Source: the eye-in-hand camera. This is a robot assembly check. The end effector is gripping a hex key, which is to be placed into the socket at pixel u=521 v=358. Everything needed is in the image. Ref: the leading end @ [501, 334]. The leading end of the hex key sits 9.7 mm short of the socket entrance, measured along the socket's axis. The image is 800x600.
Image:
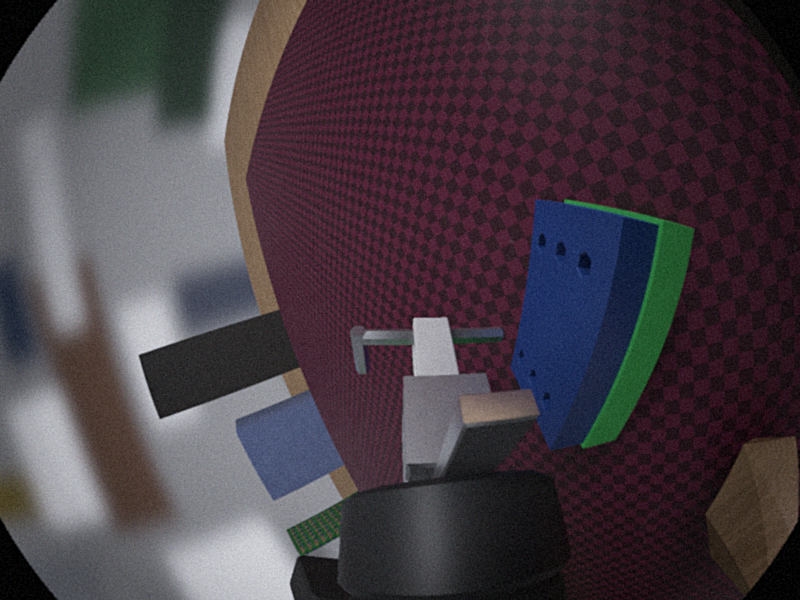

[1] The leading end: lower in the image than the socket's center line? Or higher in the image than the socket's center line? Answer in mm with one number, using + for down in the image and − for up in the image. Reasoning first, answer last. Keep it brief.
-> Leading end at [501, 334], socket at [521, 358]
Gap along the axis ≈ 9.7 mm
Pushed straight in, it lands at [519, 333]
Its miss has a component of 24.4 px up in the image
Scale that way ≈ 2.0 px/mm
Offset = 24.4 / 2.0 = 12.2 mm
Answer: -12.2
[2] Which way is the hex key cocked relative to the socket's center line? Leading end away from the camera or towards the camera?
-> away
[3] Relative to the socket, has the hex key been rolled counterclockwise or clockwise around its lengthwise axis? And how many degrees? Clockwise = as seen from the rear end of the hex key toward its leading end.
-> Can't tell exactly from this view: probably between 18 degrees clockwise and 12 degrees counterclockwise. I'd look again from closer, or from another side.
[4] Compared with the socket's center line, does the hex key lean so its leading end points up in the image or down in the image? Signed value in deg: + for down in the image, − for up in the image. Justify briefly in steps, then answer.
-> Leading end at [501, 334]
50 mm back along its center line: [400, 336]
If it were straight, that would be at [400, 335]
The difference has a component of 1.1 px down in the image
At about 2.1 px/mm, that's 1.1 / 2.1 = 0.5 mm
Its rear end leans asin(0.5 / 50) = 1° that way, so its leading end points up in the image
Answer: -1
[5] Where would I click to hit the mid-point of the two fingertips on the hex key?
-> [429, 331]
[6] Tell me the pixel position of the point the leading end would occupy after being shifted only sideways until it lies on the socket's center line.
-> [503, 359]
